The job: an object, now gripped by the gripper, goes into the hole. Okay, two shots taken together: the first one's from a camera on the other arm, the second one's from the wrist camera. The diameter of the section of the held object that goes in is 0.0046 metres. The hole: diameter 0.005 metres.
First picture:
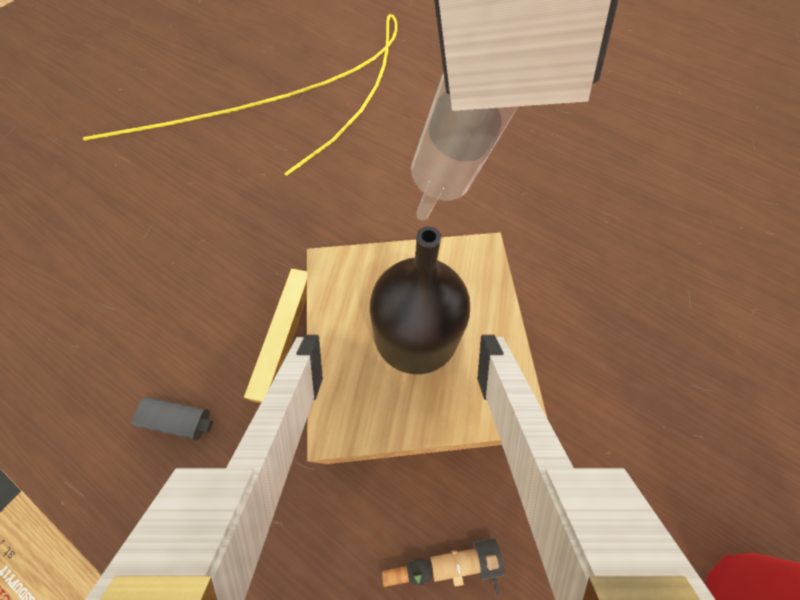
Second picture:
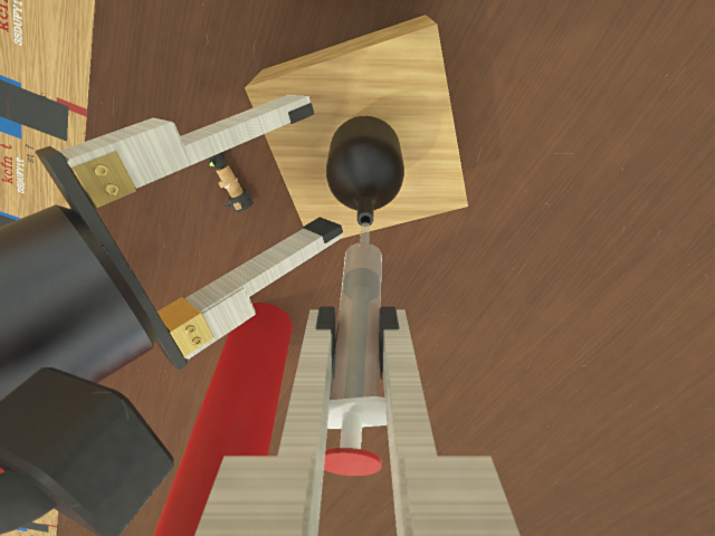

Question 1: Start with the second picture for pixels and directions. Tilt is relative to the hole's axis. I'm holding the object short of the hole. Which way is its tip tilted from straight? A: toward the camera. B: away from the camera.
A

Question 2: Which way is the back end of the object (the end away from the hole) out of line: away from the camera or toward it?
Away from the camera

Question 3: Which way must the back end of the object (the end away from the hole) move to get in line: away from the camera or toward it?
Toward it

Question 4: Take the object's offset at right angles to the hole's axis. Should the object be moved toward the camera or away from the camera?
away from the camera

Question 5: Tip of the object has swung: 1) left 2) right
2
